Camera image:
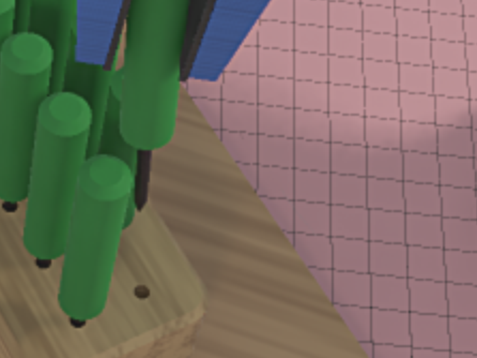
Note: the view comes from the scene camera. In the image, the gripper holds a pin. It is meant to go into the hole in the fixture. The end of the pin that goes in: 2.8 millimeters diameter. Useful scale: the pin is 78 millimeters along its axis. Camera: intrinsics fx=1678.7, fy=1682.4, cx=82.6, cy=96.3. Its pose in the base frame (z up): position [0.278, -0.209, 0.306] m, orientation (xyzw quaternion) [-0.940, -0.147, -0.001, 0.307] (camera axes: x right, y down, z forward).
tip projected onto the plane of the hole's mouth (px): [117, 304]

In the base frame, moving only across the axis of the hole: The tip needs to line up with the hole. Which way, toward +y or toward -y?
+y
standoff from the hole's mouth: 38.9 mm

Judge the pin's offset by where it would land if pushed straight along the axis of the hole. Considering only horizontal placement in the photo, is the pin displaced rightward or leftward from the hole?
It's displaced leftward.

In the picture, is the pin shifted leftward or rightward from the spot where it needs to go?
It's shifted leftward.
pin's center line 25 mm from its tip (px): [145, 137]

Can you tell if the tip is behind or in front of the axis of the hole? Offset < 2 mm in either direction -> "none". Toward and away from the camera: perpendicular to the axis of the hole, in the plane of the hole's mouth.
in front

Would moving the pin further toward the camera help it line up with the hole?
No
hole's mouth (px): [141, 291]
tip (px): [139, 211]

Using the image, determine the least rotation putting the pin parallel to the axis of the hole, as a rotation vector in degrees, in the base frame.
[1, 4, 0]

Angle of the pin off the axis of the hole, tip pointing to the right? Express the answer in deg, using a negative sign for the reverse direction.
+4

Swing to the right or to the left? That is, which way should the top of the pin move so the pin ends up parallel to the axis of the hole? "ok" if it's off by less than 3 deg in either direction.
right
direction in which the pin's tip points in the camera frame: [-0.02, 0.60, 0.80]

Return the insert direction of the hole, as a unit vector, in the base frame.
[0.00, 0.00, -1.00]
